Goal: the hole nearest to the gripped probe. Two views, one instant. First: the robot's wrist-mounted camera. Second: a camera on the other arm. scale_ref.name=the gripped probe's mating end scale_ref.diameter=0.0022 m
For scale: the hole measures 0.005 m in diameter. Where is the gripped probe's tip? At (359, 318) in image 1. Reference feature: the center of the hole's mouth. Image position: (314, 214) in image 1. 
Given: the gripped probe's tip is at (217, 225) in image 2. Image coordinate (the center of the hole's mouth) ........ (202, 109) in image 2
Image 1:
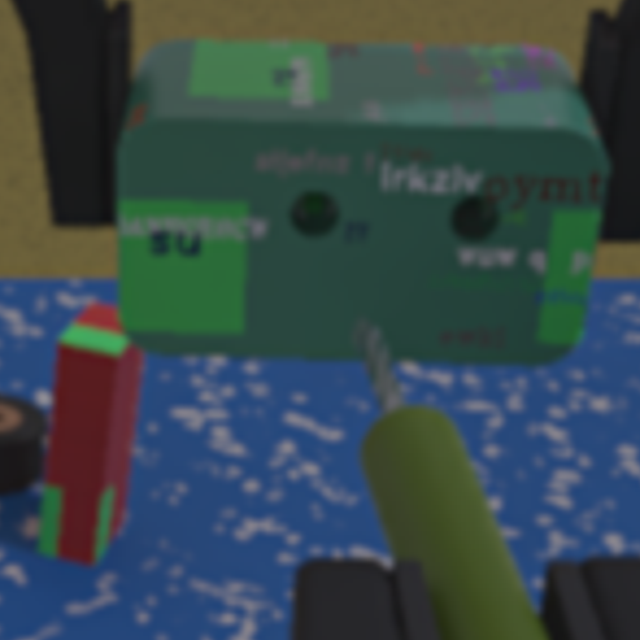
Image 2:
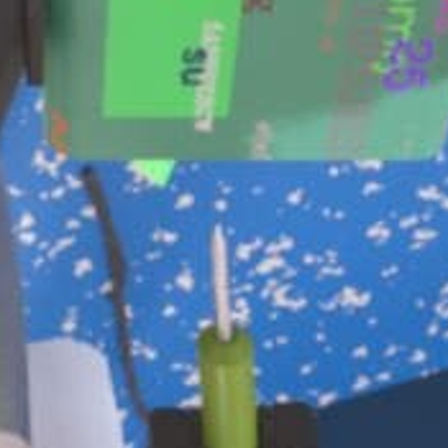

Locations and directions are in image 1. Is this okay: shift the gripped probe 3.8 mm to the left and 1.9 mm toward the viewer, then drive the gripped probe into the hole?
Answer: Not yet. Tilt the gripped probe's back end 7 degrees to the left, pivoting on its tip. Then make that move, and push it straight in.
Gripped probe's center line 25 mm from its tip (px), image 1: (409, 449)
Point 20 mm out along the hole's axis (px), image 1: (316, 294)
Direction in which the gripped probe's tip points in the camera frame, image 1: [-0.07, -0.57, 0.82]
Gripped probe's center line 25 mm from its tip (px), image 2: (224, 342)
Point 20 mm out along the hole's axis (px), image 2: (190, 223)
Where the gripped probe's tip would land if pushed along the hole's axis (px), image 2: (232, 101)
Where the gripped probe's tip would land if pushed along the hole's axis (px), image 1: (353, 229)
